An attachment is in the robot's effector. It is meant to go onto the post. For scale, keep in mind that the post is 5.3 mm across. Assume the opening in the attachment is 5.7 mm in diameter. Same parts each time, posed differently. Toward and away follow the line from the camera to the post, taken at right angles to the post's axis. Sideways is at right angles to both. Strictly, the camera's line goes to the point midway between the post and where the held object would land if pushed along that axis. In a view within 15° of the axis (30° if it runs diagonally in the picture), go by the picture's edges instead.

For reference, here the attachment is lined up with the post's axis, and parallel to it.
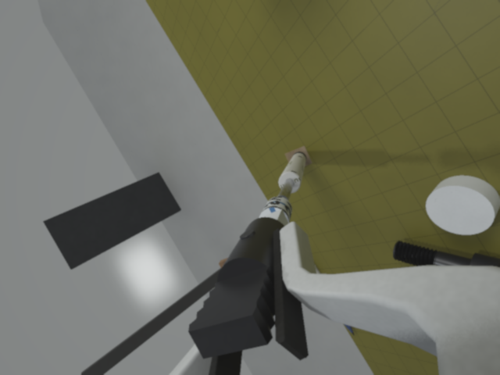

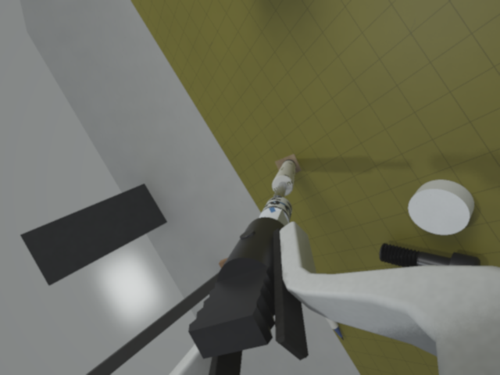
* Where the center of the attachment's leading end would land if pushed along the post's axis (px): (281, 198)

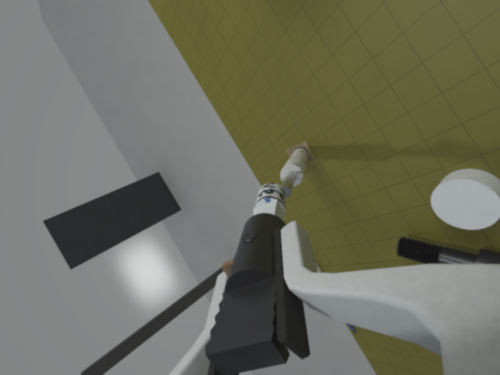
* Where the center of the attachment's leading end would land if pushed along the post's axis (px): (275, 189)

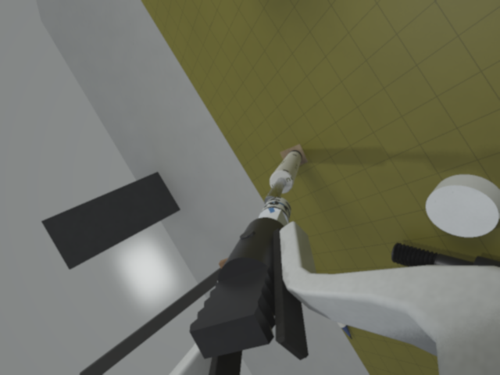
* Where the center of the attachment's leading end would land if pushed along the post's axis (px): (278, 208)

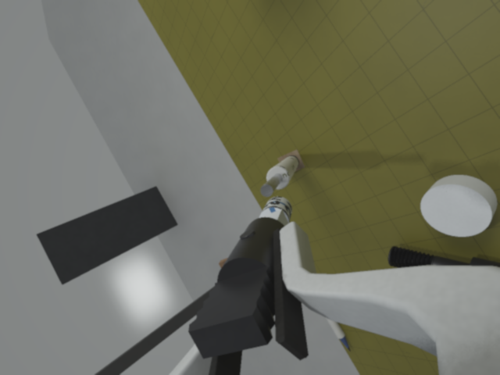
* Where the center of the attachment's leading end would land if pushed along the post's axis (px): (280, 206)

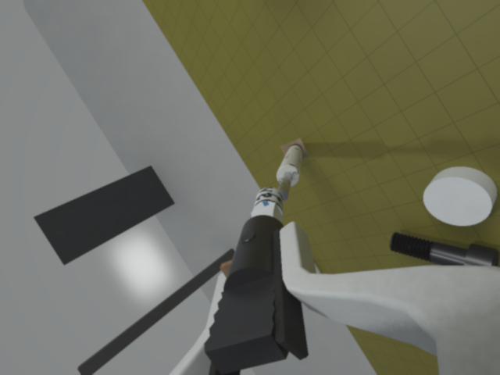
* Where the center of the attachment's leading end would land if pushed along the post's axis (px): (272, 192)

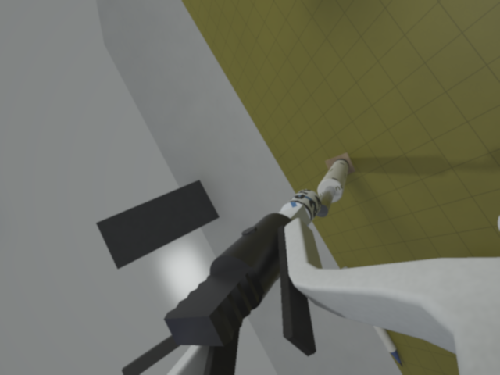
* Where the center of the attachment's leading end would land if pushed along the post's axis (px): (309, 200)

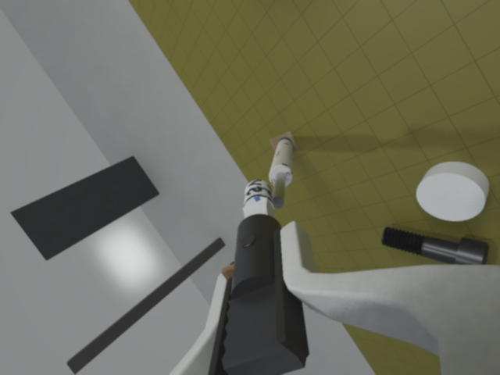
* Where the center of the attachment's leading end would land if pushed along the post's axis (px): (258, 190)
